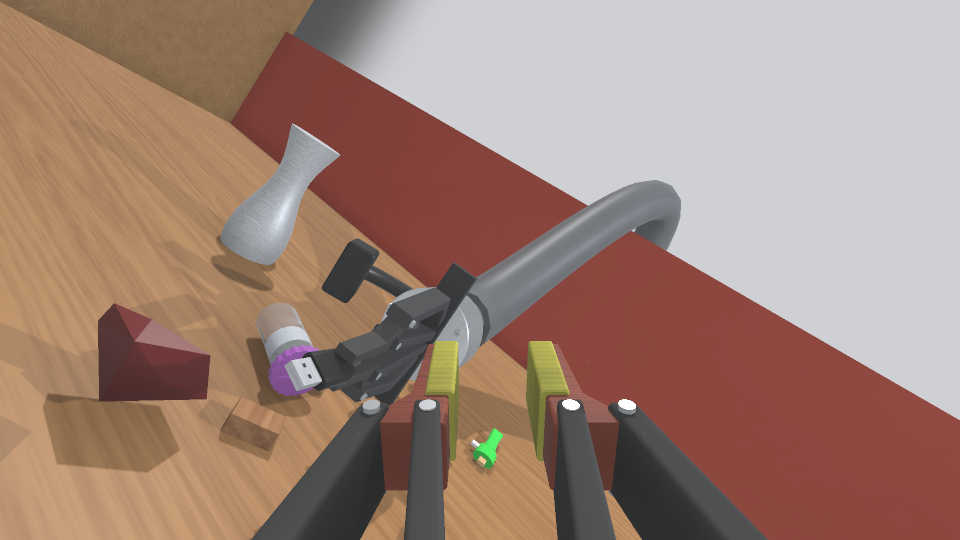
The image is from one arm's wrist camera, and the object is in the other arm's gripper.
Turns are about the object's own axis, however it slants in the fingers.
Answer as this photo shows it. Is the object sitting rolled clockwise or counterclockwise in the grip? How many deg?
clockwise, 21 degrees
